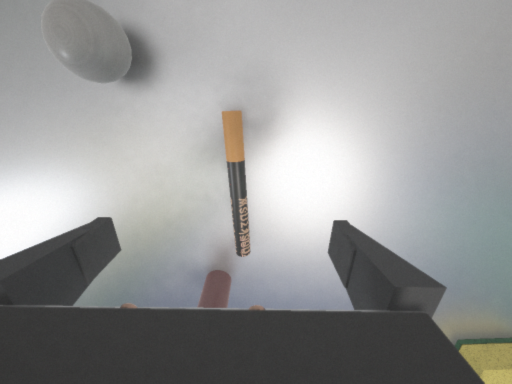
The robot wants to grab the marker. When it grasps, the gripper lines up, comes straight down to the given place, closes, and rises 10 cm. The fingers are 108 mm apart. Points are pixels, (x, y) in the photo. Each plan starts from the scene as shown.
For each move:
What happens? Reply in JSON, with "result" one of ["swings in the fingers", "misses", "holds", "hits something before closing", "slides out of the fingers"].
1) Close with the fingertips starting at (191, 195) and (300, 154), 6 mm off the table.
{"result": "holds"}
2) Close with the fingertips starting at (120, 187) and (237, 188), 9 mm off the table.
{"result": "hits something before closing"}
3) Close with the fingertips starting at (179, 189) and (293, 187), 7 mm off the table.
{"result": "holds"}
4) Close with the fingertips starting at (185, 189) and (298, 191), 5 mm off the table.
{"result": "holds"}
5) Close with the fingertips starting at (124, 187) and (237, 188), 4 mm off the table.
{"result": "hits something before closing"}
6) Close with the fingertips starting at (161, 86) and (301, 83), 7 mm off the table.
{"result": "misses"}
